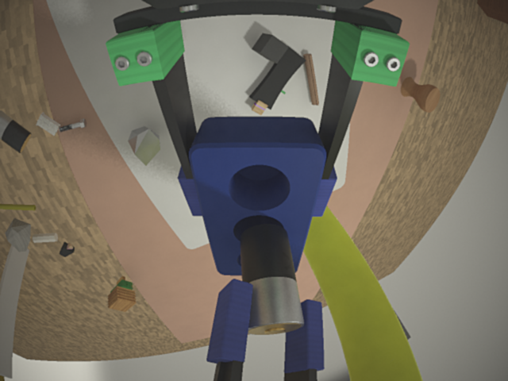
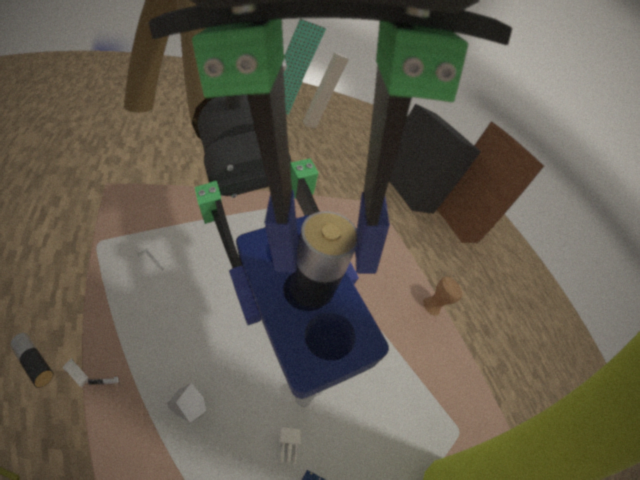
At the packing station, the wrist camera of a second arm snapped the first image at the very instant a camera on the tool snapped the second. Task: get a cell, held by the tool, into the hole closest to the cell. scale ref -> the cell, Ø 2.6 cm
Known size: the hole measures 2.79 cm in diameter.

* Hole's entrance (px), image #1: (258, 232)
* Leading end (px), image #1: (263, 237)
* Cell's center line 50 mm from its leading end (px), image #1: (274, 329)
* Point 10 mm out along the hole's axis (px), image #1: (258, 247)
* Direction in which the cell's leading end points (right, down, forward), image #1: [-0.08, -0.72, 0.69]
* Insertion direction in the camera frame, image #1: [0.01, -0.69, 0.73]
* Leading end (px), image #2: (312, 287)
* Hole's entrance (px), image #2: (307, 289)
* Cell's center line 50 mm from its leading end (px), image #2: (330, 232)
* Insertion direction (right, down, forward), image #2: [-0.09, 0.60, 0.80]
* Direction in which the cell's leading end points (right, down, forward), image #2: [-0.19, 0.59, 0.79]
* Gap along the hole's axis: 0.29 cm
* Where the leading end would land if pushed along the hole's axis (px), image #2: (312, 289)
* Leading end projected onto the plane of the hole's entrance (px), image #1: (263, 233)
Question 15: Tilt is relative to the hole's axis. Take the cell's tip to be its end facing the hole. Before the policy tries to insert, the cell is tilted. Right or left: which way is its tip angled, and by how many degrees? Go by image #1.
Left, 5 degrees
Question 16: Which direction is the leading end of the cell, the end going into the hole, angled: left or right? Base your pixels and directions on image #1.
left
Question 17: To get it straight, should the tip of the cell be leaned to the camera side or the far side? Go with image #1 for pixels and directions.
Lean it 3° to the far side.
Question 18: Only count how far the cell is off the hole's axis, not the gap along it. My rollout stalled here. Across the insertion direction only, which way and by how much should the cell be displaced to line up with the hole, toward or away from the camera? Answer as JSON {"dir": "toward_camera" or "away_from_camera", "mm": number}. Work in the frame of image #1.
{"dir": "toward_camera", "mm": 1.4}
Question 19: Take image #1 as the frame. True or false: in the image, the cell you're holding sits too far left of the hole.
False
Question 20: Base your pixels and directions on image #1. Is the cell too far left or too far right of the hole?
right
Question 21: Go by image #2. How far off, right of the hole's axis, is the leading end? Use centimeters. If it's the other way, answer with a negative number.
+0.30
